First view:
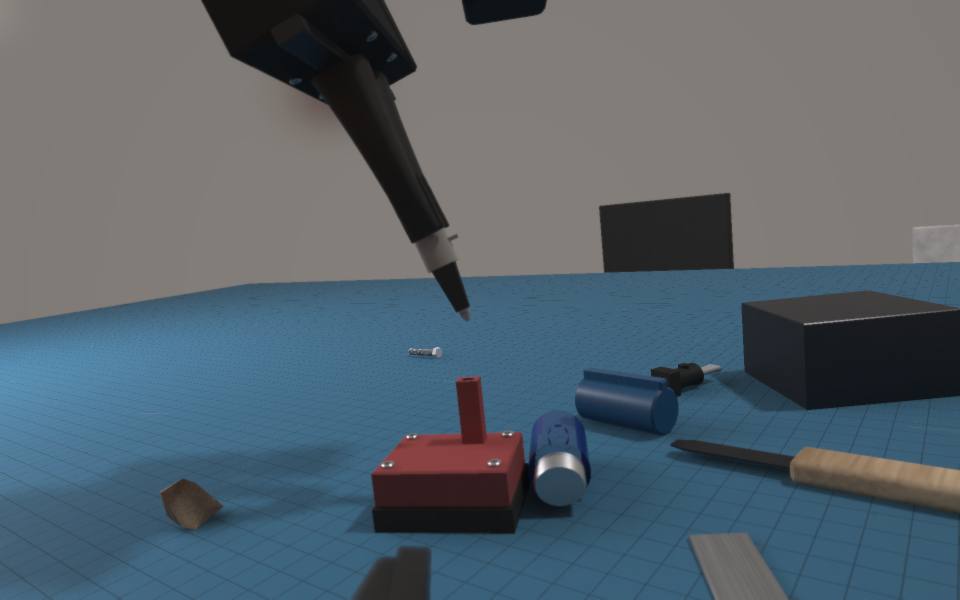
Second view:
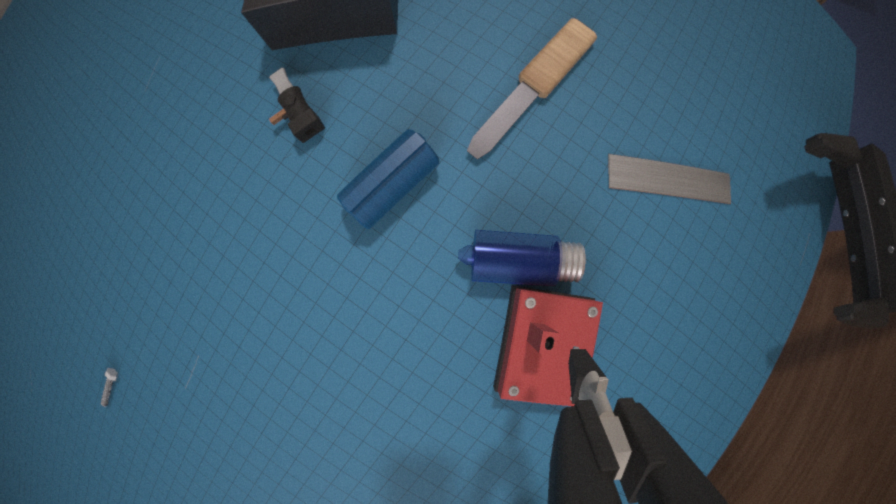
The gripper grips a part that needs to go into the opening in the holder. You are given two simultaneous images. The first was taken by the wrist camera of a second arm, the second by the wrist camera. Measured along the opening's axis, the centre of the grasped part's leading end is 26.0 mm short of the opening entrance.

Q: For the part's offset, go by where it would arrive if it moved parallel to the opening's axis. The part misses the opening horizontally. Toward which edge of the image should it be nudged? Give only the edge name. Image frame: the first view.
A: left

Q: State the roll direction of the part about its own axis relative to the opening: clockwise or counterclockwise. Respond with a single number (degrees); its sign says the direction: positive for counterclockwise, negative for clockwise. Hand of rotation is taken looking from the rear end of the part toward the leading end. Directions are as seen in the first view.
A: 8

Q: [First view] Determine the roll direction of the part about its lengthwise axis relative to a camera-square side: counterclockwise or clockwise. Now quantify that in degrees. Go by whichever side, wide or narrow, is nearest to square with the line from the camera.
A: Unclear from this view: probably between 19° clockwise and 22° counterclockwise. I'd look again from closer, or from another side.

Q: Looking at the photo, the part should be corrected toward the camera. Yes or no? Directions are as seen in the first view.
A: No

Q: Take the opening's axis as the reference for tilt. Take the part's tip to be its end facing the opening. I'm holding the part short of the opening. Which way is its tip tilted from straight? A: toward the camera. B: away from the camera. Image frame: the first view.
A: A

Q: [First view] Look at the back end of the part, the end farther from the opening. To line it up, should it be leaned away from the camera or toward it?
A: Toward it

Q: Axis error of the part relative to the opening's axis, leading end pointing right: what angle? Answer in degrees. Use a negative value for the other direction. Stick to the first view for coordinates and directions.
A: 19

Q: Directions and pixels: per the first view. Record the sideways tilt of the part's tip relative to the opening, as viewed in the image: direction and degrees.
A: Right, 19°
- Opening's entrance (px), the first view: [468, 379]
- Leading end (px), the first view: [468, 320]
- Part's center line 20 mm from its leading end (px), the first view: [448, 277]
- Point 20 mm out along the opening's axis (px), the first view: [463, 334]
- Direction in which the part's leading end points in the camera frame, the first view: [0.42, 0.91, 0.01]
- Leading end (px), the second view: [574, 348]
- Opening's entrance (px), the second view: [549, 343]
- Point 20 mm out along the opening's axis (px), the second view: [562, 353]
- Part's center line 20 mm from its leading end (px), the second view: [585, 380]
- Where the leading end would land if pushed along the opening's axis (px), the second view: [555, 336]
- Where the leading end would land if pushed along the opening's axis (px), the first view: [474, 379]

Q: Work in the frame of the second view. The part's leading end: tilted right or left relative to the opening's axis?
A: Right

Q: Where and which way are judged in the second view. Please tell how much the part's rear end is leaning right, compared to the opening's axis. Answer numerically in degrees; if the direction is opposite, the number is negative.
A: -5
